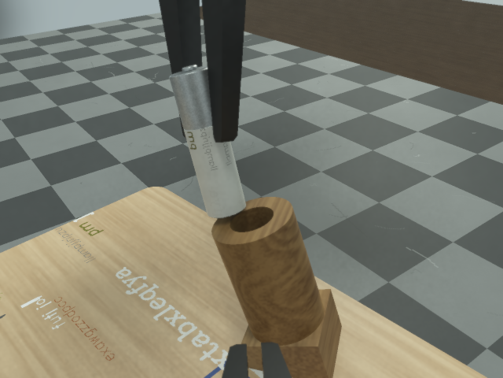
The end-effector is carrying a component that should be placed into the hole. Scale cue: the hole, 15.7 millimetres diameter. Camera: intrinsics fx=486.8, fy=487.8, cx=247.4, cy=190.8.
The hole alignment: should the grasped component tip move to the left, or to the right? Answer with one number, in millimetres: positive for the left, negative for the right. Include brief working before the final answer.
Leading end at [226, 210], hole at [251, 219]
Gap along the axis ≈ 2.0 mm
Pushed straight in, it lands at [228, 214]
Its miss has a component of 20.0 px to the left
Scale that way ≈ 2.85 px/mm
Offset = 20.0 / 2.85 = 7.0 mm
So: -7.0

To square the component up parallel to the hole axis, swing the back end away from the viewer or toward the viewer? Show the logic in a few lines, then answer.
If it were straight, the component would be seen about 64° from end-on
It's seen about 69° from end-on
Its back end leans 69 - 64 = 5° away from the viewer, so its leading end points toward the viewer
So: Toward

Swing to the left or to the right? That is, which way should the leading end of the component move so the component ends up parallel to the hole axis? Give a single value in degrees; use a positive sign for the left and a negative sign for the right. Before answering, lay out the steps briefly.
Leading end at [226, 210]
50 mm back along its center line: [190, 70]
If it were straight, that would be at [176, 76]
The difference has a component of 15.2 px to the right
At about 3.13 px/mm, that's 15.2 / 3.13 = 4.9 mm
Its back end leans asin(4.9 / 50) = 6° that way, so its leading end points to the left
So: -6

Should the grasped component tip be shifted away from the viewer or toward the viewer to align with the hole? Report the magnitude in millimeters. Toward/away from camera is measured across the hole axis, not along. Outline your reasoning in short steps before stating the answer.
Leading end at [226, 210], hole at [251, 219]
Gap along the axis ≈ 2.0 mm
Pushed straight in, it lands at [228, 214]
Its miss has a component of 12.1 px away from the viewer
Scale that way ≈ 1.3 px/mm
Offset = 12.1 / 1.3 = 9.3 mm
So: Toward, 9.3 mm
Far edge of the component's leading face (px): [224, 203]
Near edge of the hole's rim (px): [256, 229]
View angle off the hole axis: 62°
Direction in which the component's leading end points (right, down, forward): [0.22, 0.92, 0.33]
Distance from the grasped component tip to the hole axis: 11.6 mm
